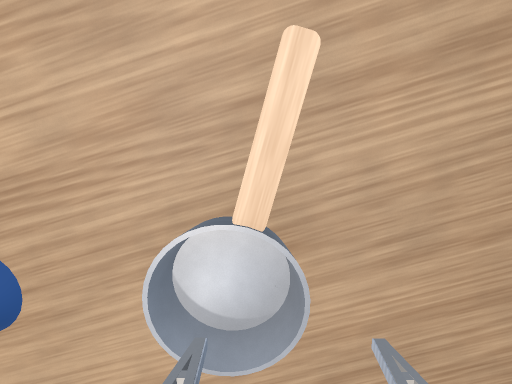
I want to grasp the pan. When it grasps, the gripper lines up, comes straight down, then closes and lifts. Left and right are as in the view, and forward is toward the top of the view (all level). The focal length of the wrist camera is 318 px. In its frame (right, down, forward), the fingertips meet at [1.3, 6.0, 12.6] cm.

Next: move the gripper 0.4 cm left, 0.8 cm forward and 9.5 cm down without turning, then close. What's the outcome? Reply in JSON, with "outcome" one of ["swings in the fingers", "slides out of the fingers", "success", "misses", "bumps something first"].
{"outcome": "swings in the fingers"}
